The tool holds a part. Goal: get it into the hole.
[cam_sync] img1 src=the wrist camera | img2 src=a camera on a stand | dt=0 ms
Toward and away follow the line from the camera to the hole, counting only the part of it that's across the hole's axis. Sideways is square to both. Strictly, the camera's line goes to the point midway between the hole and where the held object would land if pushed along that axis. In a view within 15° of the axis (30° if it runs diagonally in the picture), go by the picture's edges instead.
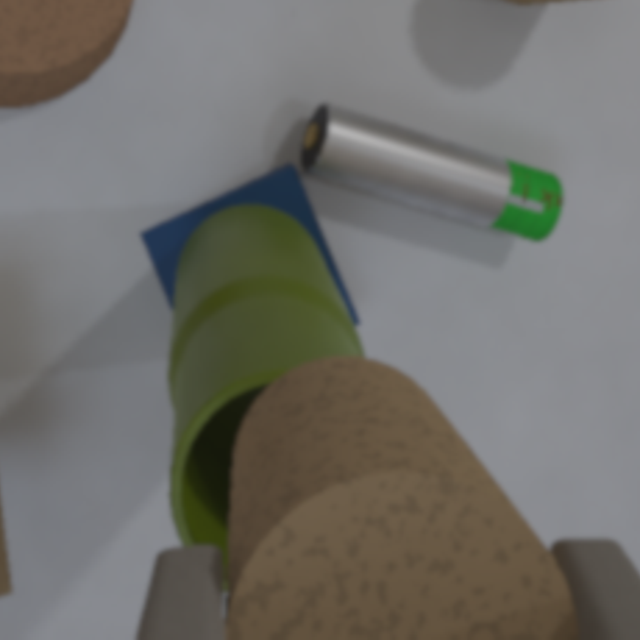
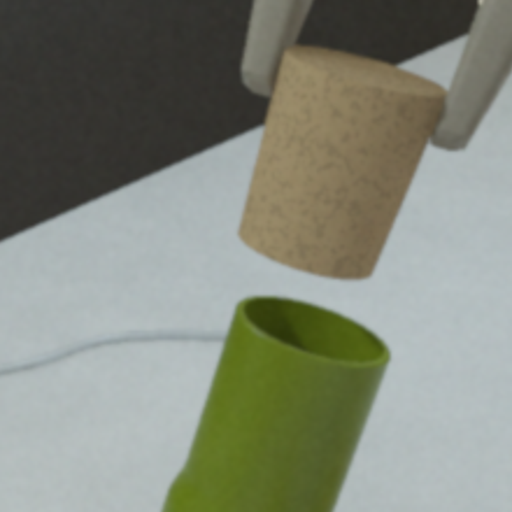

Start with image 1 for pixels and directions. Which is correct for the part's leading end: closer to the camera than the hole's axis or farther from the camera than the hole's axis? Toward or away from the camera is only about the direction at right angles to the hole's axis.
closer
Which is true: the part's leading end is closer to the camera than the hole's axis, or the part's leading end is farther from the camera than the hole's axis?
closer
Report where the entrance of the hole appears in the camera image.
(287, 490)
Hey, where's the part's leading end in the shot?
(344, 468)
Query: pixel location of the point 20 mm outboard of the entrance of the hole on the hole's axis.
(301, 565)
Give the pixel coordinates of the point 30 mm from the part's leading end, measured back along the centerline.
(387, 606)
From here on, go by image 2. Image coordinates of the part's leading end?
(304, 251)
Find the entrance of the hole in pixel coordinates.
(313, 328)
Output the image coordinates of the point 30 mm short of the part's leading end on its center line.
(353, 107)
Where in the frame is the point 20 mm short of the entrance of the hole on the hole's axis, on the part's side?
(343, 240)
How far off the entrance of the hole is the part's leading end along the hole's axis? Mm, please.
18.2 mm
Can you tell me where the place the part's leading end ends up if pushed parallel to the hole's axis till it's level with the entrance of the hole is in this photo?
(277, 333)
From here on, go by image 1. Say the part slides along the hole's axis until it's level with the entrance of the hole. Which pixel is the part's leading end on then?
(327, 412)
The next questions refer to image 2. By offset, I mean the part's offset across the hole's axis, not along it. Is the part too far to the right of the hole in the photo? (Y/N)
N
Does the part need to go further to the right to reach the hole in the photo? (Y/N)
Y
